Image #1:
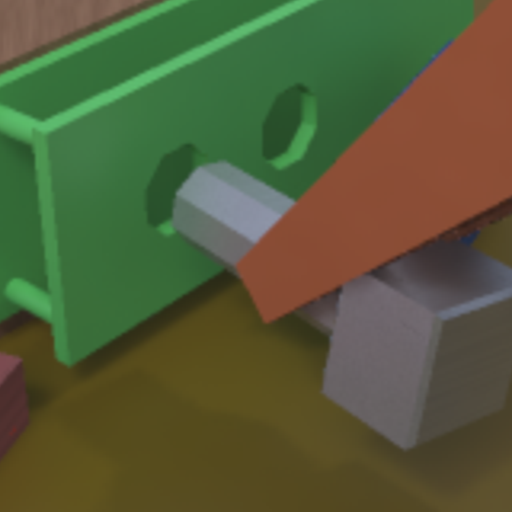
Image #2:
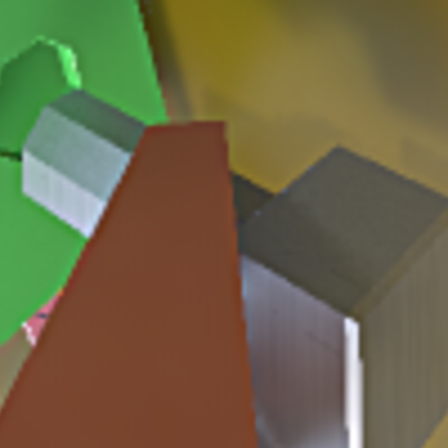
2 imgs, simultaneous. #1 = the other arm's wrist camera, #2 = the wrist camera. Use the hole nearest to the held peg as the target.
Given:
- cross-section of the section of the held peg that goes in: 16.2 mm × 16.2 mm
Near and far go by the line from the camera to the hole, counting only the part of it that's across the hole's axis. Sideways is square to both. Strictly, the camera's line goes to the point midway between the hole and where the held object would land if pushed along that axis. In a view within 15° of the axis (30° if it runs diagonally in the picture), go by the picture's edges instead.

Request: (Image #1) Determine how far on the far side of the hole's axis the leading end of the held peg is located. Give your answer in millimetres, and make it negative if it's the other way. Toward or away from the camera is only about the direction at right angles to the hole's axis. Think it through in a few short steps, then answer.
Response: Image #1: tip at [205, 202], hole at [178, 189]
Image #2: tip at [63, 145], hole at [34, 100]
Let g be the gap along the axis, d the offset away from image #1's camera, and s the offset downward in image #1
s ≈ 0.1 mm
In image #1 it looks 5.7 mm out along the axis: 0.79 g + 0.62 d = 5.7
In image #2 it looks 3.8 mm across the axis (down is positive): -0.97 d - 0.24 s = 3.8
Solving: g = 10.3 mm, d = -3.9 mm
So: -3.9
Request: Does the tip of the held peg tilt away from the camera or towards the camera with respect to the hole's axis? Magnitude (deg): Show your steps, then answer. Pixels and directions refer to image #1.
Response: If it were straight, the held peg would be seen about 53° from end-on
It's seen about 50° from end-on
Its tail end leans 53 - 50 = 3° towards the camera, so its tip points away from the camera
So: 3° away
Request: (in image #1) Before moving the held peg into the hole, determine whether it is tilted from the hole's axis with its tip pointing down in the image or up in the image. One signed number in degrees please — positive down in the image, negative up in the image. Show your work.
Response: Tip at [205, 202]
50 mm back along its center line: [403, 323]
If it were straight, that would be at [424, 296]
The difference has a component of 32.3 px down in the image
At about 5.98 px/mm, that's 32.3 / 5.98 = 5.4 mm
Its tail end leans asin(5.4 / 50) = 6° that way, so its tip points up in the image
So: -6
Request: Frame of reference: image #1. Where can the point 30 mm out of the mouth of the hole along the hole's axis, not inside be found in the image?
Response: [296, 240]
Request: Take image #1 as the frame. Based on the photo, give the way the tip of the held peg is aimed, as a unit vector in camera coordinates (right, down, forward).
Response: [-0.61, -0.33, 0.72]
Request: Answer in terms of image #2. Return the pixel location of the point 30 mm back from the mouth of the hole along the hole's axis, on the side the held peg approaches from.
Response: [146, 159]
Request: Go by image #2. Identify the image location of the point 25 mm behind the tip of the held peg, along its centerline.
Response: [172, 213]
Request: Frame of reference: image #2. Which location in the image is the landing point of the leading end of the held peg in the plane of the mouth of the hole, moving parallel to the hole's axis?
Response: [28, 125]
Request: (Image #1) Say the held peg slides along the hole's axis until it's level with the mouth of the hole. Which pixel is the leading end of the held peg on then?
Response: [166, 185]
